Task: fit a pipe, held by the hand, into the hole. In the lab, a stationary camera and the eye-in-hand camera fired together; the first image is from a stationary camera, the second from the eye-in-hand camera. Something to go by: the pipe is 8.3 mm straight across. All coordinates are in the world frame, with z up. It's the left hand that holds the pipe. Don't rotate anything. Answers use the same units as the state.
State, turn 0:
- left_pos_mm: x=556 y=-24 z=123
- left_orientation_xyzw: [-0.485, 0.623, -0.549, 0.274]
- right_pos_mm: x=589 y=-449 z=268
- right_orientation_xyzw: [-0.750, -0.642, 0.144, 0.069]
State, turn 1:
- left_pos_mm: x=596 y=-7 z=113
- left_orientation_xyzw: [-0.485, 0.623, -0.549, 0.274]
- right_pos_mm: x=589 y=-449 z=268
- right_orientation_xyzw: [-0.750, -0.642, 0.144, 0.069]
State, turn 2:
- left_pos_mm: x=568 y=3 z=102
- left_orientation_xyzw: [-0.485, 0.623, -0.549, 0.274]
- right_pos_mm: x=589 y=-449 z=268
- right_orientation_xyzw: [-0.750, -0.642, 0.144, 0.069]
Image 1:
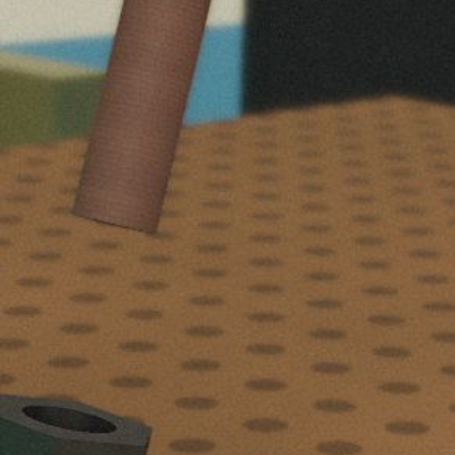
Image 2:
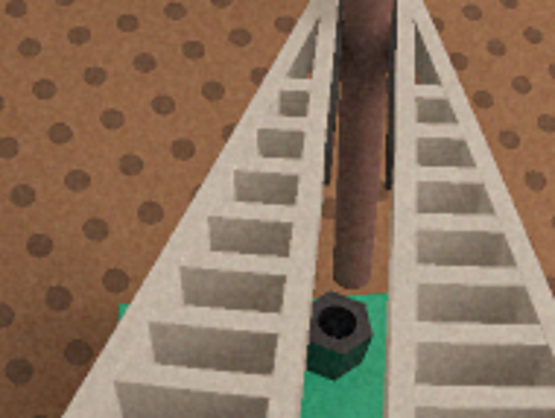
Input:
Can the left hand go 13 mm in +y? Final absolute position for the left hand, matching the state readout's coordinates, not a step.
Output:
x=568 y=16 z=102

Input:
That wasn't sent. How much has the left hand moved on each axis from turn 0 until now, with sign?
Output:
x=12 y=27 z=-21
